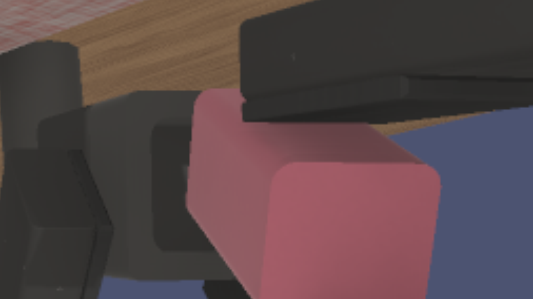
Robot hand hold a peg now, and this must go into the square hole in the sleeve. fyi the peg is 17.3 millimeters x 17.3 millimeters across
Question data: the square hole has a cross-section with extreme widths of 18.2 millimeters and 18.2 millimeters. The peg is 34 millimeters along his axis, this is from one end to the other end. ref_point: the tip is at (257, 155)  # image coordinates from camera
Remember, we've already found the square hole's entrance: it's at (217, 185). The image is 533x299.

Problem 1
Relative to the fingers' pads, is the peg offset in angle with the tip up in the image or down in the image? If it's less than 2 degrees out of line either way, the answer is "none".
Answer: Up
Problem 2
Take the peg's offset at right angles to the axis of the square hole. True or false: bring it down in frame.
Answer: True
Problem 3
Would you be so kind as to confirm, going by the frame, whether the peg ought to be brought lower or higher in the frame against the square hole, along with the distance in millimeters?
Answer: Lower, 3.3 mm
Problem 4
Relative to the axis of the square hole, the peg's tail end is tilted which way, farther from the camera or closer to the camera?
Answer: Closer
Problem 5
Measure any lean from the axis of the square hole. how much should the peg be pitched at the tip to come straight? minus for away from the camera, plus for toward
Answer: +10°
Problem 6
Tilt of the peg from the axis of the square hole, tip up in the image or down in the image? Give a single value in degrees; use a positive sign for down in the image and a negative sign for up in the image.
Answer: -18
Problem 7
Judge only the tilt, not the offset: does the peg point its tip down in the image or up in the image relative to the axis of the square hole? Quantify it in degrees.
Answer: Up, 18 degrees
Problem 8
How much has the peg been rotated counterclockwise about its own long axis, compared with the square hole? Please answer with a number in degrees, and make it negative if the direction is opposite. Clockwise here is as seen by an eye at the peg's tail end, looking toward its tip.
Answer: 0
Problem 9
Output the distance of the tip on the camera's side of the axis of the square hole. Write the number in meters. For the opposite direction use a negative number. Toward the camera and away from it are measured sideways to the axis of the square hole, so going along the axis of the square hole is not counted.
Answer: -0.0029
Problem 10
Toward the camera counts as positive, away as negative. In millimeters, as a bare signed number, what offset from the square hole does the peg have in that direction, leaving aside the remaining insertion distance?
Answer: -2.9
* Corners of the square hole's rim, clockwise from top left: (150, 116), (279, 117), (282, 252), (152, 255)
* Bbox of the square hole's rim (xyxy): [150, 116, 282, 255]
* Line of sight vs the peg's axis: 22 degrees
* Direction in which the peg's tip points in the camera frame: [-0.03, -0.28, 0.96]
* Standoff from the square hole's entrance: 0.0069 m
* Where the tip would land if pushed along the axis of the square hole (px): (235, 158)
